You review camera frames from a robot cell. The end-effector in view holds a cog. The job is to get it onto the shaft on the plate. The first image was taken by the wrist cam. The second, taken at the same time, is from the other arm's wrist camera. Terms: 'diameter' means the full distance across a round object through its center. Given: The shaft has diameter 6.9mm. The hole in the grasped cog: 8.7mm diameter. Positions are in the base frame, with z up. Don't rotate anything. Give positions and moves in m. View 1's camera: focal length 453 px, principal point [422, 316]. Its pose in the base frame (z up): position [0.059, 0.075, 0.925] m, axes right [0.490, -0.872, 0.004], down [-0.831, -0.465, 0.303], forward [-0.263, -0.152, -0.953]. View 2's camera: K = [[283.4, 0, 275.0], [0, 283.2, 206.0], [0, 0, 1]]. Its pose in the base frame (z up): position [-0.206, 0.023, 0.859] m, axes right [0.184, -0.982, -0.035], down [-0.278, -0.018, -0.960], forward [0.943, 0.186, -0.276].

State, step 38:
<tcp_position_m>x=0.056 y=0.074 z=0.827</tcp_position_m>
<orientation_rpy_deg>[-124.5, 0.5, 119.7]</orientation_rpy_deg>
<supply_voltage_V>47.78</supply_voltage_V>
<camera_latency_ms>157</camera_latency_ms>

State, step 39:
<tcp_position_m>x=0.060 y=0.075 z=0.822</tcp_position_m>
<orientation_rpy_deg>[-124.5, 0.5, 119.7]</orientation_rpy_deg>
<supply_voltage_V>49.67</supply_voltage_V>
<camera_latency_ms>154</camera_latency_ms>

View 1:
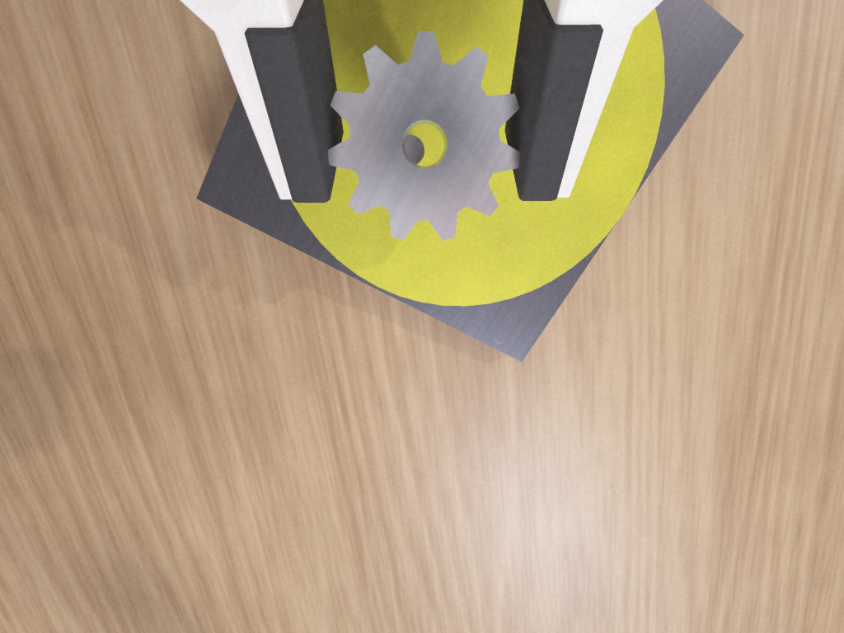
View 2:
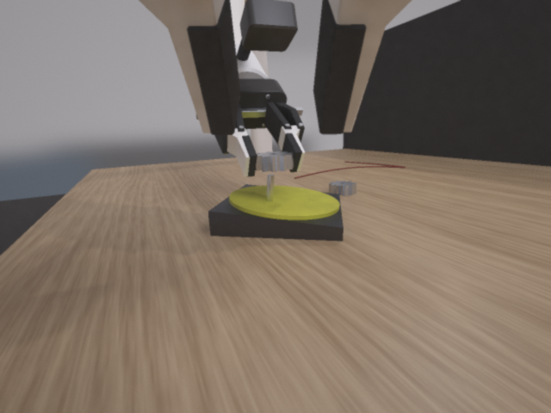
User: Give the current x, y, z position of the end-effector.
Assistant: x=0.060 y=0.075 z=0.822

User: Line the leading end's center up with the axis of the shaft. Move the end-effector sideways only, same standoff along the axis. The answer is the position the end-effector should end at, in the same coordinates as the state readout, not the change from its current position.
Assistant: x=0.058 y=0.077 z=0.822
